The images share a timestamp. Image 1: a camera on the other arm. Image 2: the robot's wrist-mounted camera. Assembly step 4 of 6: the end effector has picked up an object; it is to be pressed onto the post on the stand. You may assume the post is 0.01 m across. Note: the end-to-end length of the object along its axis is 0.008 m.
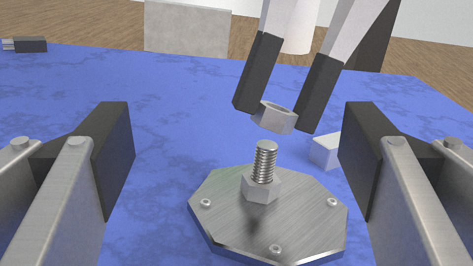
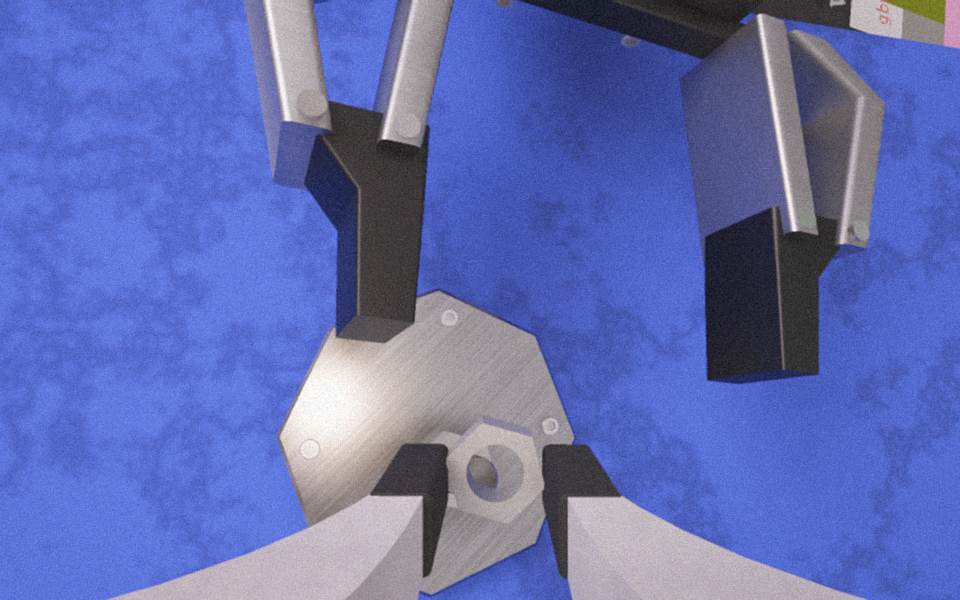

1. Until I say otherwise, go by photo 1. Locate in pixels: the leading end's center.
[270, 126]

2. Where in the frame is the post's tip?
[267, 144]

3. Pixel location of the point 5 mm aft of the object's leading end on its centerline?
[274, 115]

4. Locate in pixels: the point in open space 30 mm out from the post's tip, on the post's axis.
[278, 79]

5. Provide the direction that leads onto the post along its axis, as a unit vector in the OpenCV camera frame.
[-0.12, 0.89, 0.44]

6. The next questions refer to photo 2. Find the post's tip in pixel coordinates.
[476, 480]

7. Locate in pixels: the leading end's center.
[495, 461]

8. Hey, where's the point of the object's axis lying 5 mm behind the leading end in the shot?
[495, 468]

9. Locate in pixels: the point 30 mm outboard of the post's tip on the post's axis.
[517, 500]

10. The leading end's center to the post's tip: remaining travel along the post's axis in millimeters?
10.8 mm

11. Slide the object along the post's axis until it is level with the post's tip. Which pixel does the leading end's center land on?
[482, 457]

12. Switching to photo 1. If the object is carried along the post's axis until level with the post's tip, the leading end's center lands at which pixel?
[266, 149]

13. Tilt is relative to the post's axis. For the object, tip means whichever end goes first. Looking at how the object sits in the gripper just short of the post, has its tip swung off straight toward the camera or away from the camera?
Its tip has swung 13° toward the camera.

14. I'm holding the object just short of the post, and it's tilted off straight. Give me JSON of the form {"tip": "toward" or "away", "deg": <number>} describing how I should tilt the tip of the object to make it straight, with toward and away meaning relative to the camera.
{"tip": "away", "deg": 13}

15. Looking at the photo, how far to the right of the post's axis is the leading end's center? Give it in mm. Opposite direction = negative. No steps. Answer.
-0.2

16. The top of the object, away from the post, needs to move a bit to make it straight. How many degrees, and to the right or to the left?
12° to the left

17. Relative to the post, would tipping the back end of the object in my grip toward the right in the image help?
No

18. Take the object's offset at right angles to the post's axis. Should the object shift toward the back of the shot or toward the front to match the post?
Toward the back

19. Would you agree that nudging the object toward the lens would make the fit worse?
Yes

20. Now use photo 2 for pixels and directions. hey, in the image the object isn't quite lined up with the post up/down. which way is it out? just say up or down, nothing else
up

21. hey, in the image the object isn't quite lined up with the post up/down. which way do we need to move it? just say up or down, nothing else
down

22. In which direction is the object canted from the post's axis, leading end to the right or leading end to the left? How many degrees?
15° right

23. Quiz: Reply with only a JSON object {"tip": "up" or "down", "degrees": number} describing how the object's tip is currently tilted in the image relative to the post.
{"tip": "up", "degrees": 9}

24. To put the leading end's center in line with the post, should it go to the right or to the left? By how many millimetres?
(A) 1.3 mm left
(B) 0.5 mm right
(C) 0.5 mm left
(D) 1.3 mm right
A
